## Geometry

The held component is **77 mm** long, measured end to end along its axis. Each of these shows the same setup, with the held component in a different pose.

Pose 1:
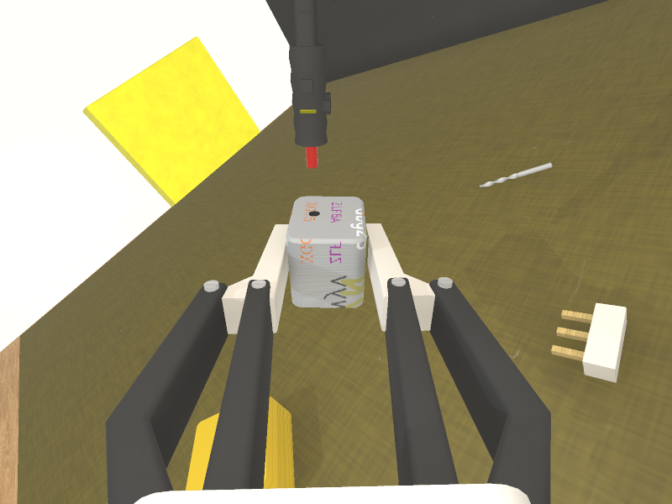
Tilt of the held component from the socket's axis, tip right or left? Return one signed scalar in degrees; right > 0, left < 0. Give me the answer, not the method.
0
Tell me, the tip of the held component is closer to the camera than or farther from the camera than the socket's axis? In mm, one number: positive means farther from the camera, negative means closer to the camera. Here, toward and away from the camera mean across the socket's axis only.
0.1
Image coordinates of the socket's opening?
(314, 213)

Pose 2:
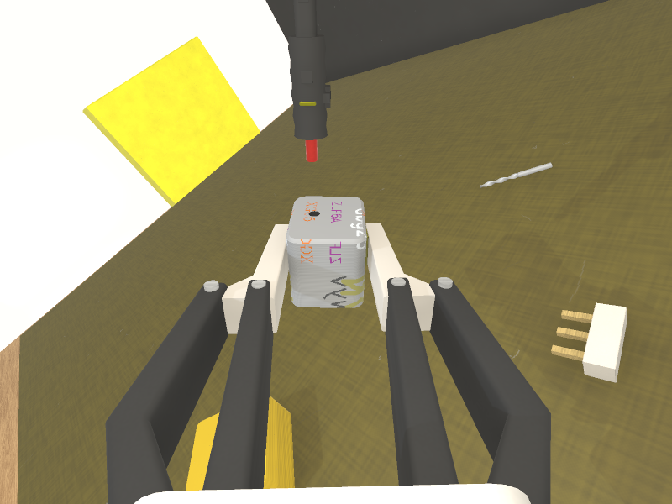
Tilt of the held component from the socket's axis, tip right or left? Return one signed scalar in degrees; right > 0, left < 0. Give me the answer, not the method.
0
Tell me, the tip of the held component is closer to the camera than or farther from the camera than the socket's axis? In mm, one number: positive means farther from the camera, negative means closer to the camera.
0.0
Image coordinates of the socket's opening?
(314, 213)

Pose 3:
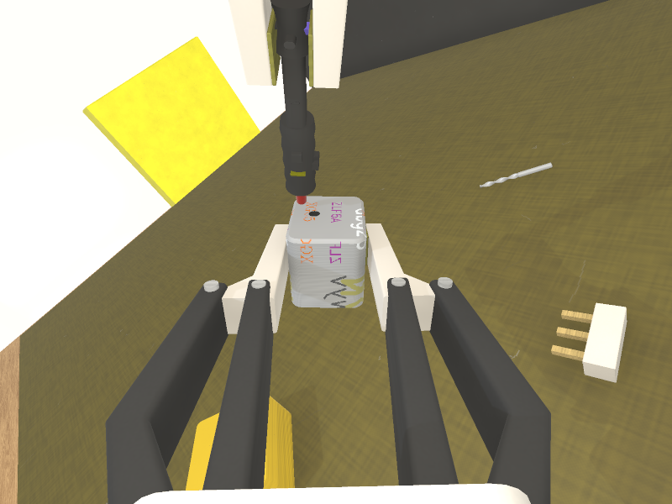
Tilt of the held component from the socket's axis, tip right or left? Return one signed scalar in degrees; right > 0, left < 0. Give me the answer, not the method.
-1
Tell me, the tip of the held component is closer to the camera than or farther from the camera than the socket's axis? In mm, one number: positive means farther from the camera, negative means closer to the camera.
6.4
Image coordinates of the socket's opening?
(314, 213)

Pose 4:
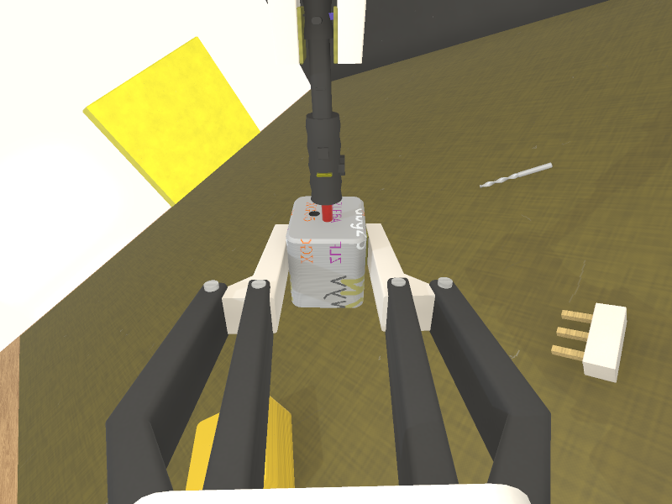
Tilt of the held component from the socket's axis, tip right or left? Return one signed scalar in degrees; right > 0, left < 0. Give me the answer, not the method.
1
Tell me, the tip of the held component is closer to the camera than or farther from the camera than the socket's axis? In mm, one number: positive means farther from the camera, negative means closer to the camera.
-5.6
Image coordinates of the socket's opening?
(314, 213)

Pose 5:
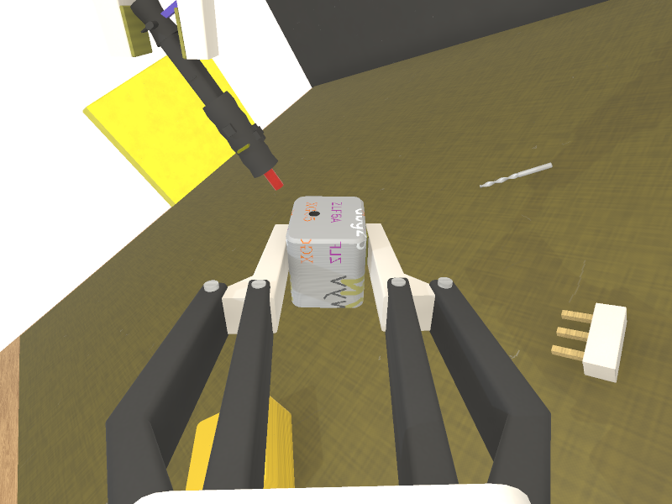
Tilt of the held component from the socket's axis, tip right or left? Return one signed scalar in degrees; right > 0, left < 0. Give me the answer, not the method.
30
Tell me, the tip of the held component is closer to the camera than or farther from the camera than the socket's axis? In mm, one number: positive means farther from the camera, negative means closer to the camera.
10.6
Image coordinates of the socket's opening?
(314, 213)

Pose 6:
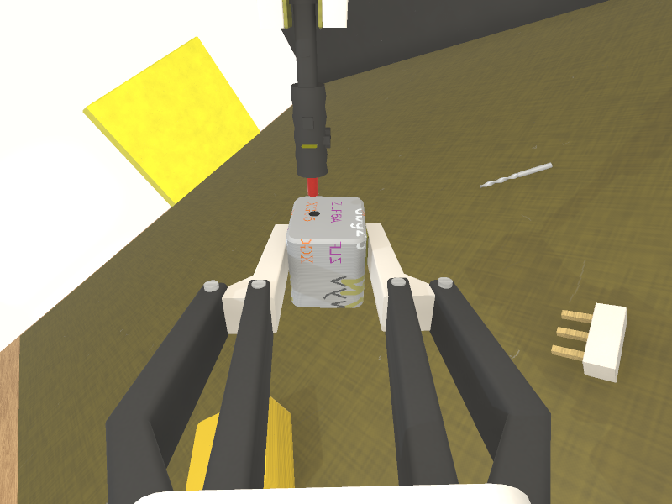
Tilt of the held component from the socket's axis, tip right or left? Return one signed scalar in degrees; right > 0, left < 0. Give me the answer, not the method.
0
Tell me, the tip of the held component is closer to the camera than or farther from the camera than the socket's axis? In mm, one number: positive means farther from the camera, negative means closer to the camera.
0.1
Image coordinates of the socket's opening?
(314, 213)

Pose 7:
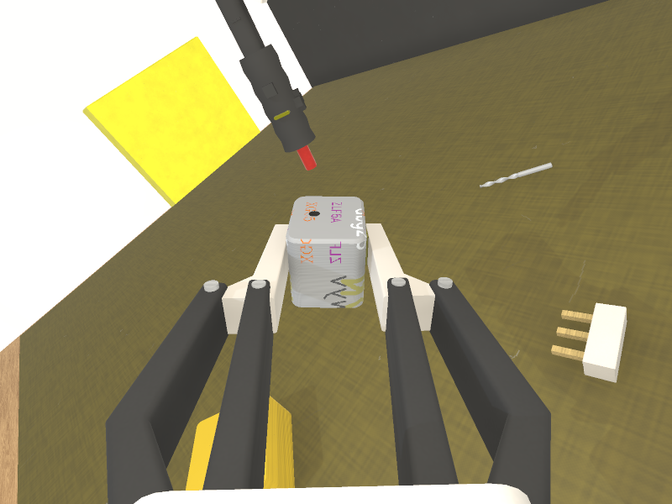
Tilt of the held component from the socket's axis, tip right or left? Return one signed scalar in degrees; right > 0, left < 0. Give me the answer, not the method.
23
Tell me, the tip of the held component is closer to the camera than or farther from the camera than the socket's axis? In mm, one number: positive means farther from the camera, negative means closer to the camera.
-5.8
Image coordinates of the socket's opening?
(314, 213)

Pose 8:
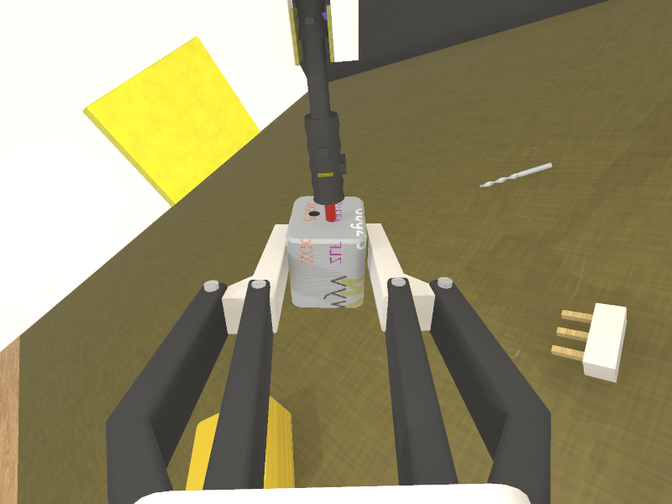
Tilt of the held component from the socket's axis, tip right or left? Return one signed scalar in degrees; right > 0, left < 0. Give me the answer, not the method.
4
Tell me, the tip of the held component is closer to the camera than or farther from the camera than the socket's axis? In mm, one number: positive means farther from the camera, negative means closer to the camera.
-5.6
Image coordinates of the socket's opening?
(314, 213)
